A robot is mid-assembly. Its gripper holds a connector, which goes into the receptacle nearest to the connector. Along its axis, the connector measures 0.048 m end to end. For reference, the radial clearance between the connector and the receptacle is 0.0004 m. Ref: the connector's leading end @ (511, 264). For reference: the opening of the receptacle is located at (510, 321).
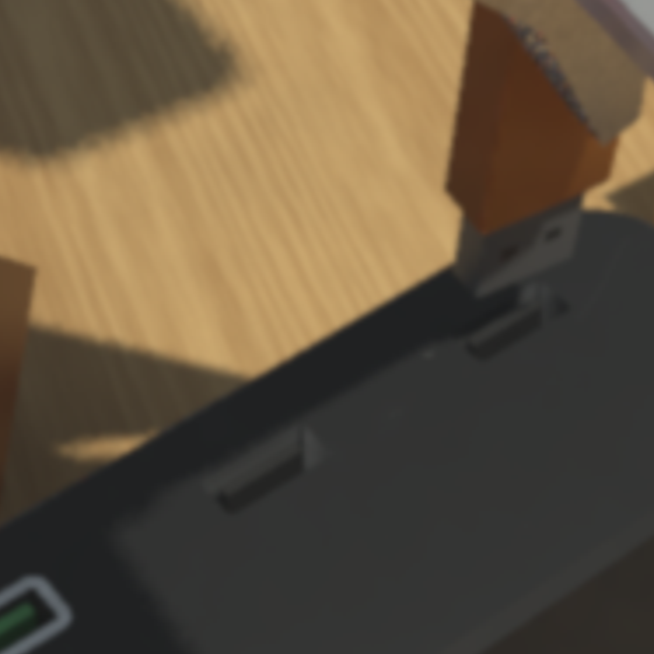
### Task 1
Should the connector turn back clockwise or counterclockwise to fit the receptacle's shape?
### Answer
counterclockwise
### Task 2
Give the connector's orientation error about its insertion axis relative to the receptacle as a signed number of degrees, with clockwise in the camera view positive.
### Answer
7.4°
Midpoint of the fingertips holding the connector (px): (570, 79)
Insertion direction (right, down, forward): [0.06, 0.72, 0.69]
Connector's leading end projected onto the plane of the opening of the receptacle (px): (507, 326)
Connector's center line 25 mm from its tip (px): (544, 95)
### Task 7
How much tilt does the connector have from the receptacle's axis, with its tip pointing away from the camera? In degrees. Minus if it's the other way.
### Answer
4.8
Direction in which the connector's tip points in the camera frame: [-0.01, 0.65, 0.76]
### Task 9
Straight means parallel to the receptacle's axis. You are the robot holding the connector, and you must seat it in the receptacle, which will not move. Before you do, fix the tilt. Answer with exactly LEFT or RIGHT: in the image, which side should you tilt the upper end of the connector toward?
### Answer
LEFT
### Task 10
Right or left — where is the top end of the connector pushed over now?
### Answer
It is pushed over to the right.
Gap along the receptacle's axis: 9.4 mm
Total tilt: 6.8 deg
